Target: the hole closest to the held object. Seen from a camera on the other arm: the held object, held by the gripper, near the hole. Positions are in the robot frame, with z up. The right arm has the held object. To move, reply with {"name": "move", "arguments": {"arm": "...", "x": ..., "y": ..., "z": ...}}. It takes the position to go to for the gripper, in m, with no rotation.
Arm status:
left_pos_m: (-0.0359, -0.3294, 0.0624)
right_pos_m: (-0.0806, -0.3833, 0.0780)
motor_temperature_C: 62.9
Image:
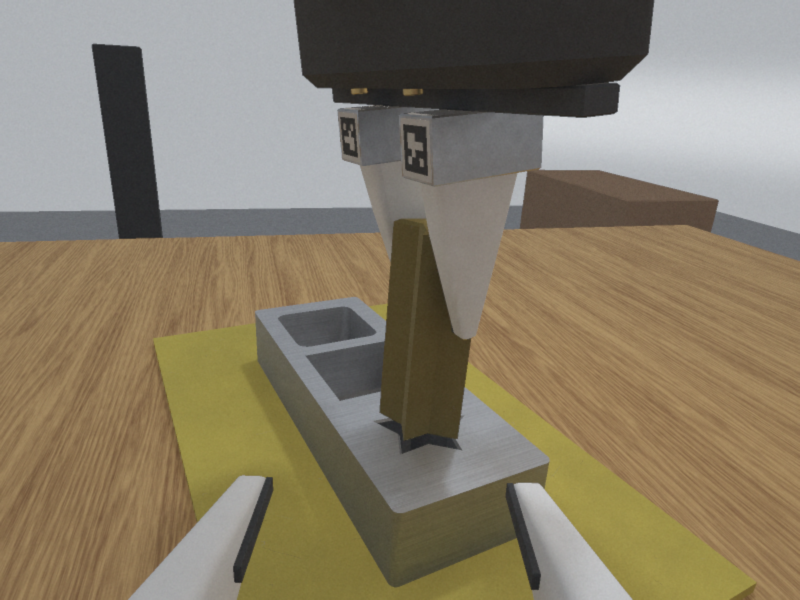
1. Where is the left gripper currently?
(-0.0359, -0.3294, 0.0624)
